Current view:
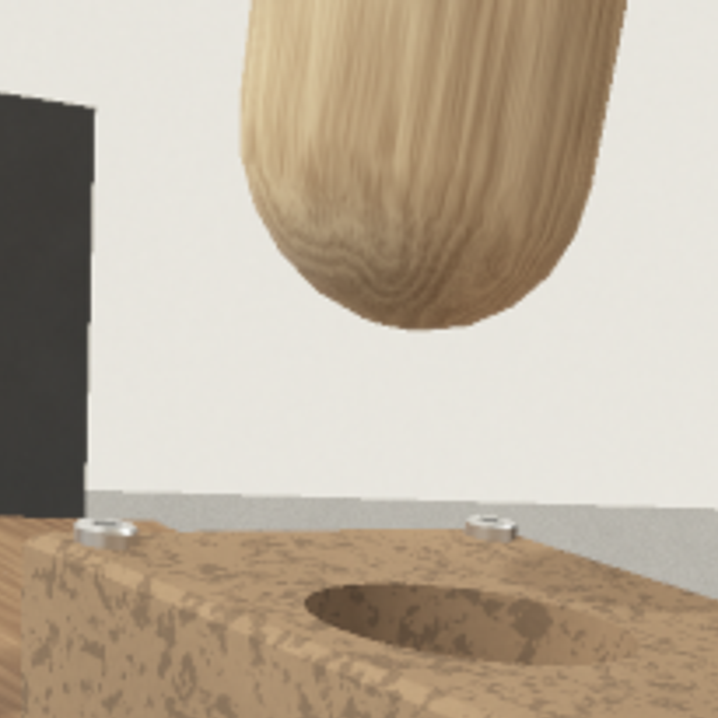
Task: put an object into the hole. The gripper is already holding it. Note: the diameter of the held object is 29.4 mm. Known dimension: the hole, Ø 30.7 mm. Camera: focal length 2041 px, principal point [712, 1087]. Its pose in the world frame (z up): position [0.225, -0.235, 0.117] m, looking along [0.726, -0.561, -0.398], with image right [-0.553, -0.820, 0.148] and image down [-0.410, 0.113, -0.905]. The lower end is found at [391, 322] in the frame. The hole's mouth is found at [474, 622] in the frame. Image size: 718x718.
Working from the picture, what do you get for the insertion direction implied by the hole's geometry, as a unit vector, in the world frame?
[0.00, 0.00, -1.00]

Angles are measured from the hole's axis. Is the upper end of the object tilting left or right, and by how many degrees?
Right, 4 degrees

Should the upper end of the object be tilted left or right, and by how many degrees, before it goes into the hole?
Left, 4 degrees

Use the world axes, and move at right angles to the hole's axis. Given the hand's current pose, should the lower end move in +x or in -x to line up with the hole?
-x

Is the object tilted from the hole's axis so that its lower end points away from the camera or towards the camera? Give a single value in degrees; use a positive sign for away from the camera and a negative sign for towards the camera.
4

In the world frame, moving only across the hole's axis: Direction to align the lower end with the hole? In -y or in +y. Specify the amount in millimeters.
8.3 mm -y

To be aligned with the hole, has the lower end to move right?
yes
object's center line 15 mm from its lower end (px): [420, 134]
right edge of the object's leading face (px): [425, 329]
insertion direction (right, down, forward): [-0.15, 0.91, 0.40]
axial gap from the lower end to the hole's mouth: 24.6 mm
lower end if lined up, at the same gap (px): [503, 339]
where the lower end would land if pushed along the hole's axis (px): [368, 608]
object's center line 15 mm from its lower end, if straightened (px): [407, 131]
